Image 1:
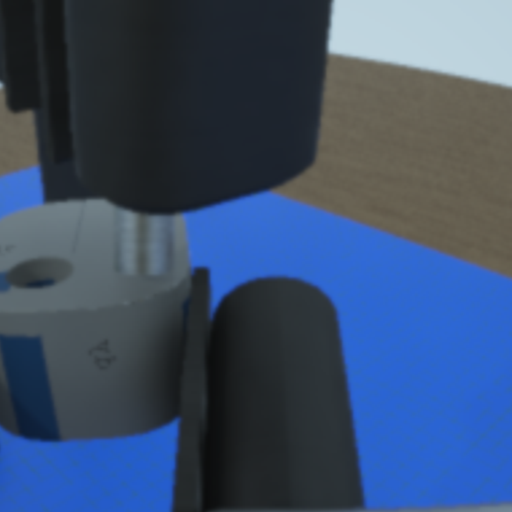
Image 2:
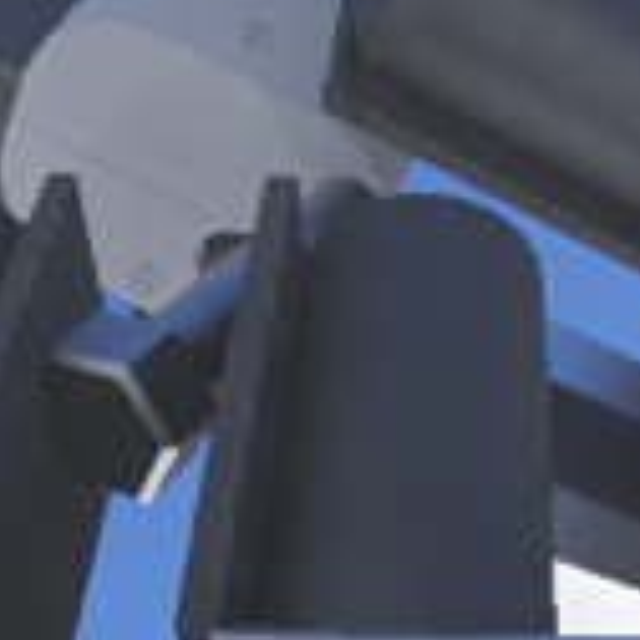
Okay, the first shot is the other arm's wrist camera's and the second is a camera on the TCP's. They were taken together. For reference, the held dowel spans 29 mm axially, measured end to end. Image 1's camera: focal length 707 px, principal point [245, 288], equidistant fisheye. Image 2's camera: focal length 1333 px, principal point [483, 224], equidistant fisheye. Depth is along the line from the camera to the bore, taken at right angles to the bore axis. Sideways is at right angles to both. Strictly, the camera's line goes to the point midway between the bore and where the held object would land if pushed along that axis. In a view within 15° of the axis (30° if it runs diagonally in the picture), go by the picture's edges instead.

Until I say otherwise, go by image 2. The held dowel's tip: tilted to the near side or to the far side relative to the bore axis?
Far side
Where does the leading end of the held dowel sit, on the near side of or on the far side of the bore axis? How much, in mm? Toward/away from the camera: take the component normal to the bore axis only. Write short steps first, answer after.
Image 2: tip at [348, 213], bore at [241, 270]
Image 1: tip at [143, 269], bore at [39, 272]
Let g be the gap along the axis, d the offset away from image 2's camera, and s the offset to the right in image 2
s ≈ 5.3 mm
In image 2 it looks -6.9 mm out along the axis: 0.68 g + 0.73 d - 0.03 s = -6.9
In image 1 it looks 10.0 mm across the axis (right is positive): -0.99 d - 0.16 s = 10.0
Solving: g = 1.9 mm, d = -11.0 mm
So: Near side, 11.0 mm
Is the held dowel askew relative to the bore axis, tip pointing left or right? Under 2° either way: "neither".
Right
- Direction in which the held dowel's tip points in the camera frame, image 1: [-0.02, 0.98, 0.20]
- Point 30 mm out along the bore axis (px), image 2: [94, 576]
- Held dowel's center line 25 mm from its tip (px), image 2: [142, 390]
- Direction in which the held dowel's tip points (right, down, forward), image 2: [0.37, -0.39, 0.84]
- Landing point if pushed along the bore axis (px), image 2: [355, 197]
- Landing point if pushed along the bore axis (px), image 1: [145, 286]
